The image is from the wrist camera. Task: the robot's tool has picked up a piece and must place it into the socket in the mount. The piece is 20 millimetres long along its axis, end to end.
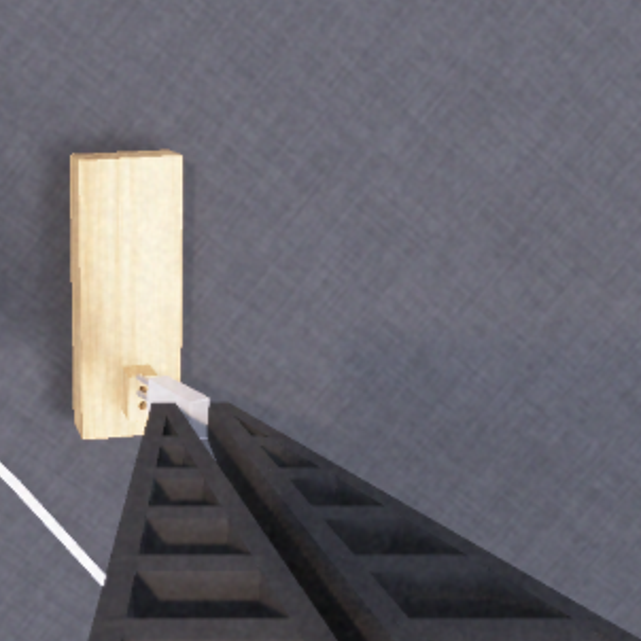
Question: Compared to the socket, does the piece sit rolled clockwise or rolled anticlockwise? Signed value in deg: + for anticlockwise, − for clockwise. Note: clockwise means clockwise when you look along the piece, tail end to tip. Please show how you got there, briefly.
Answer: Across its tip, its midline runs from (138, 396) to (139, 374)
Matched to the socket, that would run from (138, 396) to (138, 374)
So it's rolled about 2° clockwise
Answer: -2

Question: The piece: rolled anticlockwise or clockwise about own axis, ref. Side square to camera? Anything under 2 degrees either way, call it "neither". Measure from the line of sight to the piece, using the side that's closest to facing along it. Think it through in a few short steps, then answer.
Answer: Across its tip, its midline runs from (138, 396) to (139, 374)
Square to the camera, that would run from (133, 395) to (144, 375)
So it's rolled about 34° anticlockwise
Answer: Anticlockwise

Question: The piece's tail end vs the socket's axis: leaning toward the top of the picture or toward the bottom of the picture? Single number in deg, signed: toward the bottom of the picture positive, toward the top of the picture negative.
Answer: -2

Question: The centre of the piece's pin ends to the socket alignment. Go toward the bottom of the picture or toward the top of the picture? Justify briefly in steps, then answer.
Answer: Tip at (138, 385), socket at (143, 398)
Gap along the axis ≈ 1.3 mm
Pushed straight in, it lands at (137, 382)
Its miss has a component of 15.9 px toward the top of the picture
Scale that way ≈ 4.44 px/mm
Offset = 15.9 / 4.44 = 3.6 mm
Answer: Down

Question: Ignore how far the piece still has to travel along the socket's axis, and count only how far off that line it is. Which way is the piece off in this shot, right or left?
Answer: It's off to the left.

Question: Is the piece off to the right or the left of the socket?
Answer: It's off to the left.
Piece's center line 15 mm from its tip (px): (182, 410)
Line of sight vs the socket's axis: 28 degrees
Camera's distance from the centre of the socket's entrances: 19.4 cm
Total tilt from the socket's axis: 18 degrees
